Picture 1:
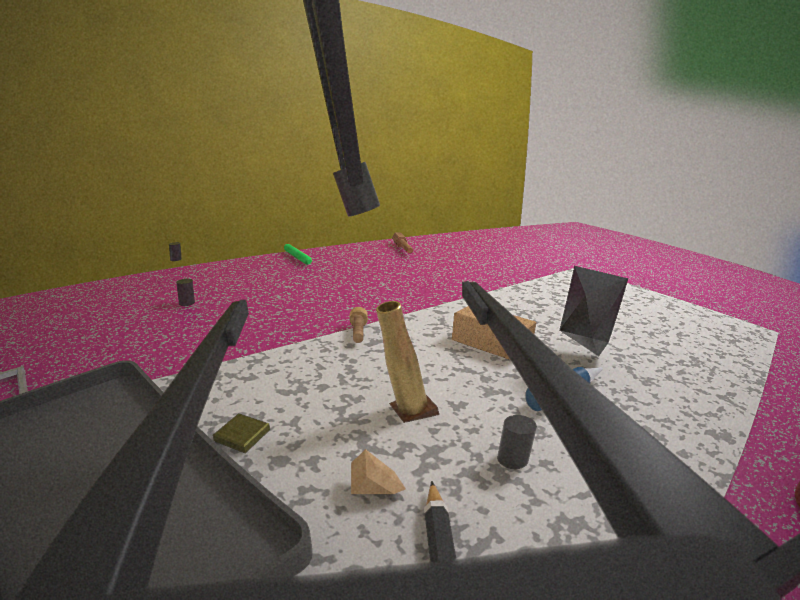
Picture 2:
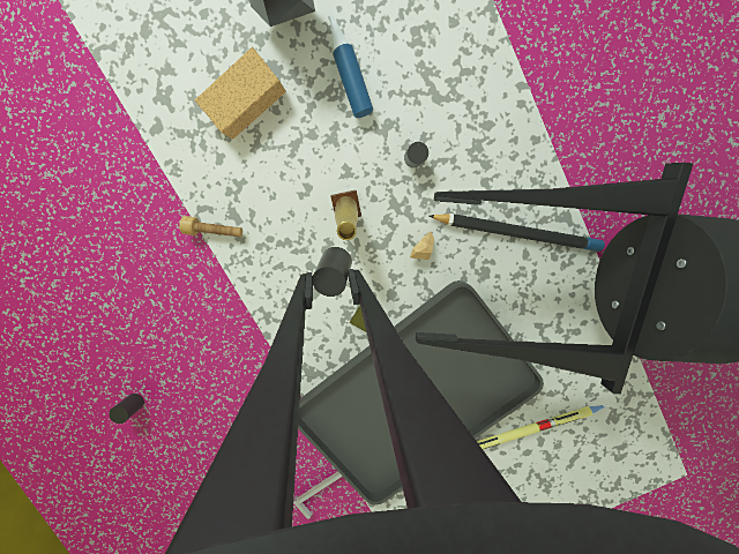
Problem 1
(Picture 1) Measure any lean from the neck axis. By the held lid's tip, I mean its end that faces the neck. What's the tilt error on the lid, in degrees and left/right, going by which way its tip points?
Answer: 6° right
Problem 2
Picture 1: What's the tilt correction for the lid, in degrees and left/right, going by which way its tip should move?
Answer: 6° left
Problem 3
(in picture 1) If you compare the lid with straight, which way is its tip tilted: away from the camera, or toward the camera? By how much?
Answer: Toward the camera, 8 degrees
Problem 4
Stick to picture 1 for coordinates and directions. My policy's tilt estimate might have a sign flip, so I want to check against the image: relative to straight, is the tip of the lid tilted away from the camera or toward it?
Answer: The tip is tilted toward the camera.
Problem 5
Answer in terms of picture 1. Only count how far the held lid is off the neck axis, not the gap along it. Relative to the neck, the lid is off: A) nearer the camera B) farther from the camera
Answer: B
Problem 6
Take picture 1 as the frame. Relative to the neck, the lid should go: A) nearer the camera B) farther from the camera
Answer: A
